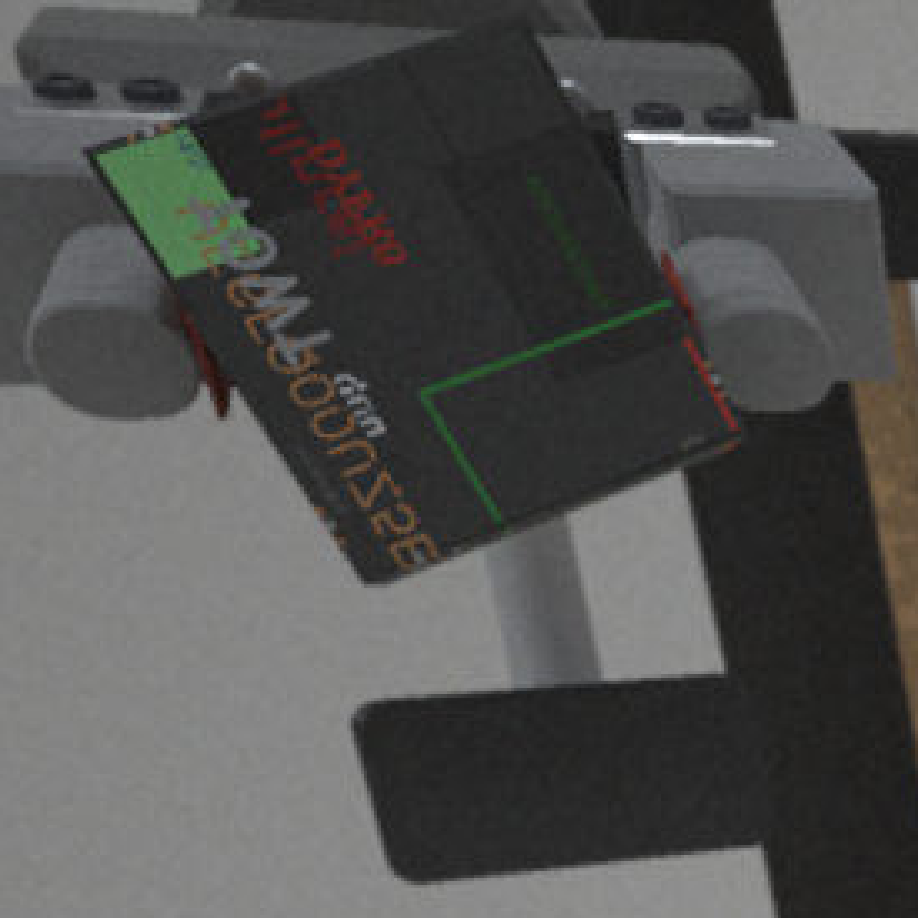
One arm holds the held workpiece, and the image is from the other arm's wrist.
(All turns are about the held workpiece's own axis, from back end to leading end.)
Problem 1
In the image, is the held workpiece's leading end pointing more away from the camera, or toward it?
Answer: Toward

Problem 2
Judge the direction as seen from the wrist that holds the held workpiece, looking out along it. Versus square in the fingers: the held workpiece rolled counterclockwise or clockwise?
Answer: Clockwise

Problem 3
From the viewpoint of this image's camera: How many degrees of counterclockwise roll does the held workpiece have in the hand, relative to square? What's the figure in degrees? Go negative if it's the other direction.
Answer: +19
